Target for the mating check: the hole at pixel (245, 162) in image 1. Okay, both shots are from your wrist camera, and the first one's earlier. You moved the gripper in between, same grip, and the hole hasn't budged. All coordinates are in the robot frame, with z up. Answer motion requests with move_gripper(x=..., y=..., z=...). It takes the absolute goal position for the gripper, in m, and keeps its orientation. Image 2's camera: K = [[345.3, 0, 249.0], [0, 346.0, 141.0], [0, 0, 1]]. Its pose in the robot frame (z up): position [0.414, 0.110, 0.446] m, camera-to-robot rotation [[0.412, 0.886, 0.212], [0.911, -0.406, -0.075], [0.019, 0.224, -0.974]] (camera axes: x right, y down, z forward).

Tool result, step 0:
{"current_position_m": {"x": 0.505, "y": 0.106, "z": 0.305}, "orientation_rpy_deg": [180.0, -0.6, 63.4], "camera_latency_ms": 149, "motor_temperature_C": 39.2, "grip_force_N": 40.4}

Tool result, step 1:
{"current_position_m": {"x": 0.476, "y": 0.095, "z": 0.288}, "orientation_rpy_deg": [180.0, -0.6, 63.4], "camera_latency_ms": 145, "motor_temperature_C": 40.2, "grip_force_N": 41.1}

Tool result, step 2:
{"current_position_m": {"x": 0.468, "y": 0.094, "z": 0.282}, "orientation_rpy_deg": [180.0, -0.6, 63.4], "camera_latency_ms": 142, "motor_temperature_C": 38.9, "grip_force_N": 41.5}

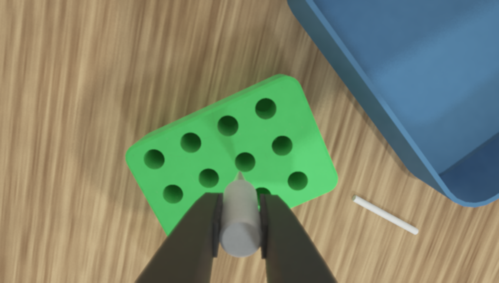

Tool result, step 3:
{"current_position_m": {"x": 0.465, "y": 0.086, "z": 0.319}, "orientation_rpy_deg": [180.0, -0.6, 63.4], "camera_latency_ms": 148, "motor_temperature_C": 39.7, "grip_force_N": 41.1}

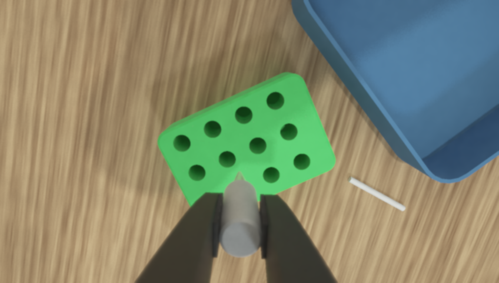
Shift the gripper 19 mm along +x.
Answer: move_gripper(x=0.484, y=0.086, z=0.319)
